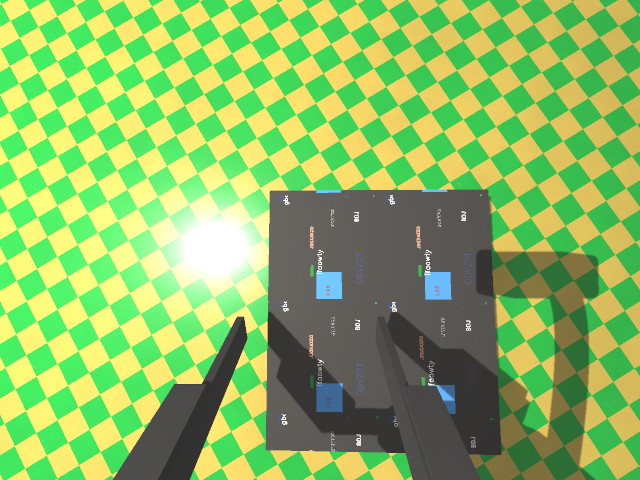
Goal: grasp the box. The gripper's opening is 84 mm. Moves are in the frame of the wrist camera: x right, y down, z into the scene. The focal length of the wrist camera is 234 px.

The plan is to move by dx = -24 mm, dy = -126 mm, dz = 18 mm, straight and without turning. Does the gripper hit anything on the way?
No

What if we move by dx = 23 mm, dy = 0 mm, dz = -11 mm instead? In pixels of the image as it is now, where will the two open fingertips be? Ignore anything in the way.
[278, 333] and [418, 333]

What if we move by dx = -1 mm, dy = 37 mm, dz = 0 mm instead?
[245, 382] and [374, 383]

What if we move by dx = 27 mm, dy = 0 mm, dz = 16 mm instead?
[290, 318] and [407, 318]

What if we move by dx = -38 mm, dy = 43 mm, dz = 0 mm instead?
[188, 391] and [317, 392]

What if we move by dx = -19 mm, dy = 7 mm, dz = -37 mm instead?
[185, 368] and [355, 369]

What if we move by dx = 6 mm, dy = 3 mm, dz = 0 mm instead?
[255, 330] and [385, 330]
